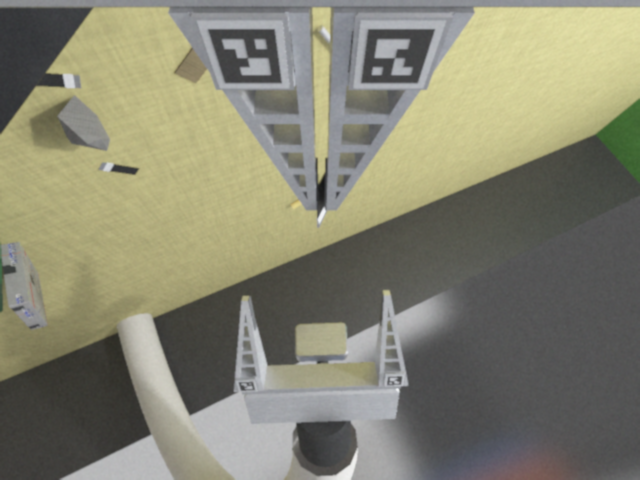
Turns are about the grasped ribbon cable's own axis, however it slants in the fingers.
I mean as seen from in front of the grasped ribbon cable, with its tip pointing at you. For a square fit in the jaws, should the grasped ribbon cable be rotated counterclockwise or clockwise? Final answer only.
clockwise
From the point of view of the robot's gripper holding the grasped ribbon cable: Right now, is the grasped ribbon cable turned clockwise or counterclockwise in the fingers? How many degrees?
23° clockwise
